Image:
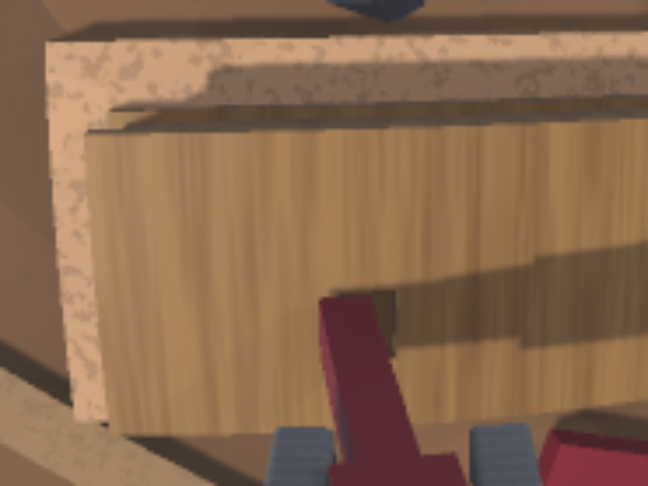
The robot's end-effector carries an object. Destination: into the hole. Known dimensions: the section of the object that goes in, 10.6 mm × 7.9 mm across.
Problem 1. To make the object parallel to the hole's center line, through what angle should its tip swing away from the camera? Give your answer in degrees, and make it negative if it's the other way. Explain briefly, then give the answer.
If it were straight, the object would be seen about 22° from end-on
It's seen about 33° from end-on
Its tail end leans 33 - 22 = 11° away from the camera, so its tip points towards the camera
Answer: 11
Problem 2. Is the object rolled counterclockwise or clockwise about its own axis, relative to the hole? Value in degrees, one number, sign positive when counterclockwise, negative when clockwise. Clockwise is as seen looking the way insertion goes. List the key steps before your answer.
Across its tip, its midline runs from [319, 327] to [369, 323]
Matched to the hole, that would run from [319, 327] to [369, 324]
So it's rolled about 1° counterclockwise
Answer: 1
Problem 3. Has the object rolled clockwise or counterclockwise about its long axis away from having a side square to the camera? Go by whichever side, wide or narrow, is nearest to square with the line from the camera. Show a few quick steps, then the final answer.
Across its tip, its midline runs from [319, 327] to [369, 323]
Square to the camera, that would run from [319, 331] to [369, 319]
So it's rolled about 11° clockwise
Answer: clockwise
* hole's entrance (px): [368, 326]
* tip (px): [344, 325]
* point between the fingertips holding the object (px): [402, 450]
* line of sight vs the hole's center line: 22°
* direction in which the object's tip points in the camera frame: [-0.19, -0.26, 0.95]
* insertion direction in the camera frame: [-0.15, -0.07, 0.99]
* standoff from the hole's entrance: 1.3 mm
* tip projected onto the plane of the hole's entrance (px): [343, 322]
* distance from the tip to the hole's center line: 3.9 mm
